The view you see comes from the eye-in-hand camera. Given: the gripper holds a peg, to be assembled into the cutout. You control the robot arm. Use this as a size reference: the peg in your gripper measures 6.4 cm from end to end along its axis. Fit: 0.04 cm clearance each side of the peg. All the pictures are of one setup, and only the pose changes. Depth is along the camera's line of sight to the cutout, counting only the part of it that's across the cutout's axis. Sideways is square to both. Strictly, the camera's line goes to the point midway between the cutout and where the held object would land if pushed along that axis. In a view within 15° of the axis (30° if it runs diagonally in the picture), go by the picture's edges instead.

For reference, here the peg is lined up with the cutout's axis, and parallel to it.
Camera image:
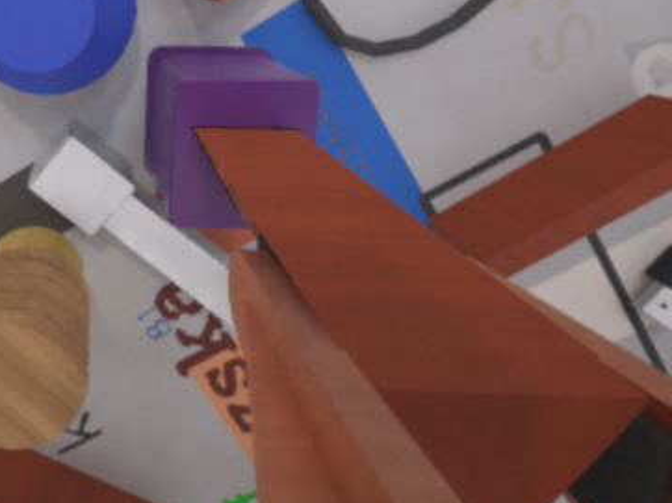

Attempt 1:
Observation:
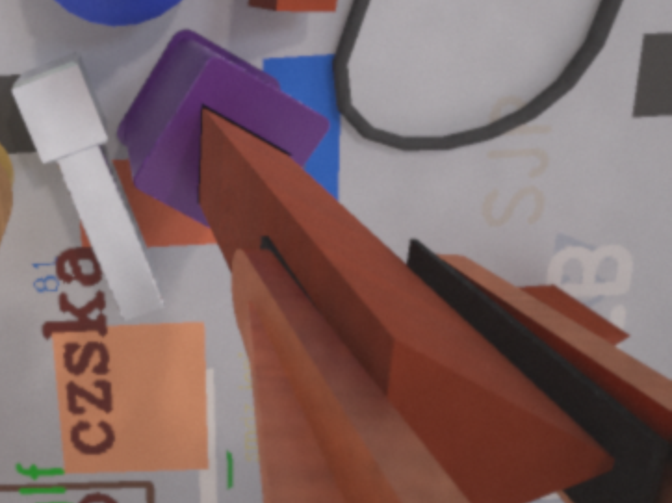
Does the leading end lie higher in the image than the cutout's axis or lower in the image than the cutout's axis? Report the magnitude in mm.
0.2 mm lower
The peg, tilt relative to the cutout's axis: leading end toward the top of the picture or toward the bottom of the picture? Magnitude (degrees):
0.0°
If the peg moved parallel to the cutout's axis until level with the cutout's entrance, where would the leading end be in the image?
(229, 155)

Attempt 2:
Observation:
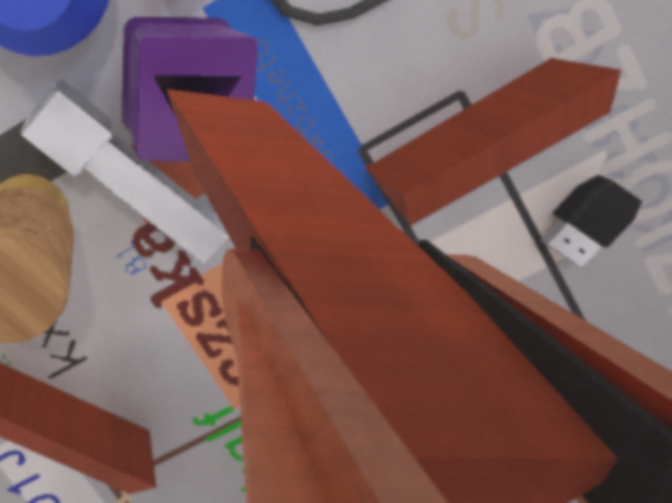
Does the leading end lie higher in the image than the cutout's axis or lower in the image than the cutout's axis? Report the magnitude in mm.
1.6 mm higher
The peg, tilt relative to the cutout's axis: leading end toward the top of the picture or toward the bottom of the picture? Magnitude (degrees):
11.1° up
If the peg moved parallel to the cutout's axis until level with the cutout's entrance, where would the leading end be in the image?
(186, 94)

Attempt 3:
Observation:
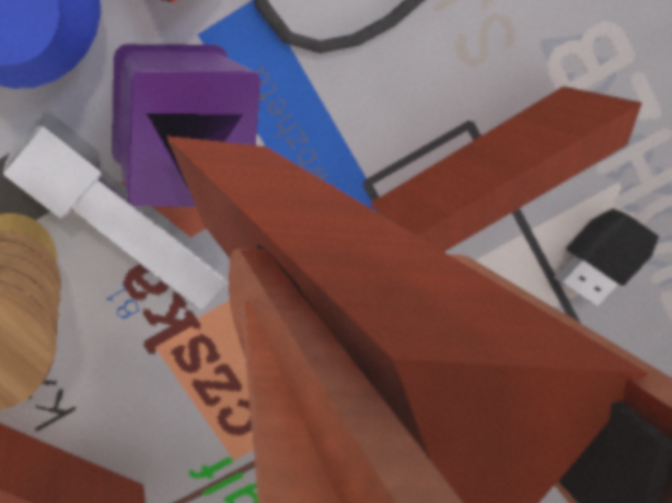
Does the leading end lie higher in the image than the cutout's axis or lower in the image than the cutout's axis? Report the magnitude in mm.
2.3 mm lower
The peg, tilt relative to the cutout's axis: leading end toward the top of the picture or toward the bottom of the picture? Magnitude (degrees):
3.1° down
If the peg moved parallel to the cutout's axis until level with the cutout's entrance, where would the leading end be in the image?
(198, 150)

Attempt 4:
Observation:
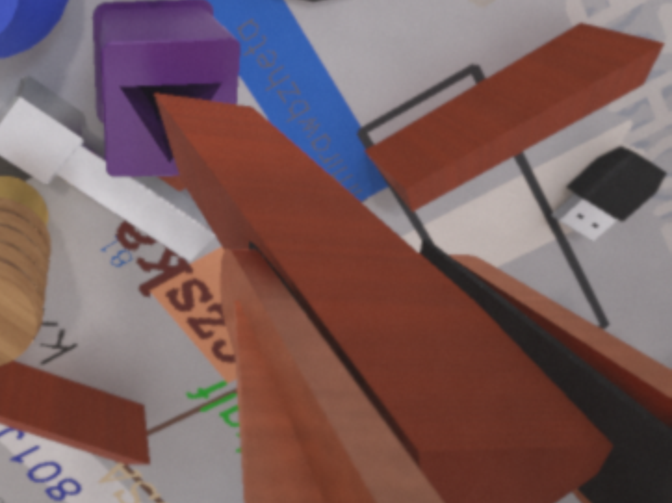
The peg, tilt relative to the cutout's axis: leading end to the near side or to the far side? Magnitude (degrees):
5.4° to the near side
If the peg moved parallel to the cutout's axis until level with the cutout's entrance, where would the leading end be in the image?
(187, 108)
